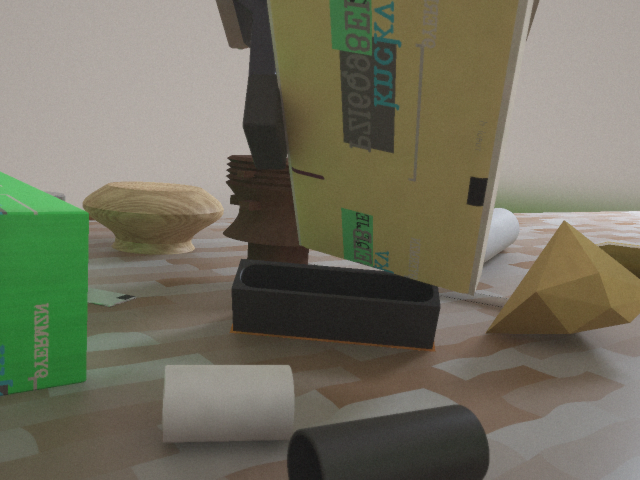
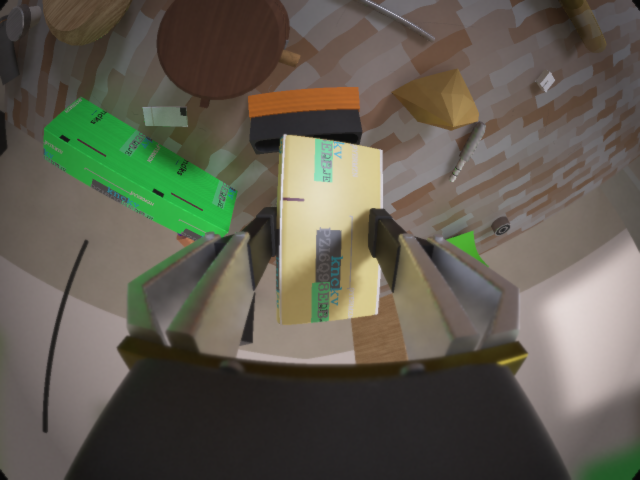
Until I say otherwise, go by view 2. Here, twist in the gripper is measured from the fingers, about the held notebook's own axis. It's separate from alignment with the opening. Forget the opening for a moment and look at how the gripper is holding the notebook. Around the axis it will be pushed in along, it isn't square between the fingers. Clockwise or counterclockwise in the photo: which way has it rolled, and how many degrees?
clockwise, 20 degrees
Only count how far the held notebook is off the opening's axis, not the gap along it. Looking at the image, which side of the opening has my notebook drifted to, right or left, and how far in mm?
Right, 18.2 mm
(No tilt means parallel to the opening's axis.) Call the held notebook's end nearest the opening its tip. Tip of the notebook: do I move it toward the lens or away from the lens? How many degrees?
Away from the lens, 14°
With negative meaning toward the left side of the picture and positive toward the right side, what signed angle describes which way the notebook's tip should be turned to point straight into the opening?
-6°
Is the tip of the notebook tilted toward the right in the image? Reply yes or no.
yes
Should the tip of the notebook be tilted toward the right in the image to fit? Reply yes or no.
no
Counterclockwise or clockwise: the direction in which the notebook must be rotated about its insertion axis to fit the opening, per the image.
counterclockwise
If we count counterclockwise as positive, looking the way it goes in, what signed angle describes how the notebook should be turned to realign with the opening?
20°
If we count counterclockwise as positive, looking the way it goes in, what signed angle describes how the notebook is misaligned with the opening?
-20°
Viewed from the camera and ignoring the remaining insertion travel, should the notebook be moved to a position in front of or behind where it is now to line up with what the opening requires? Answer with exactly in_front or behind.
behind
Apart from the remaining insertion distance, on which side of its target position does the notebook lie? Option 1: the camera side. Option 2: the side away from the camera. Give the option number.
1
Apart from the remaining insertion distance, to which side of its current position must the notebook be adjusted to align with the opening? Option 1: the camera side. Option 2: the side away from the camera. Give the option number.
2
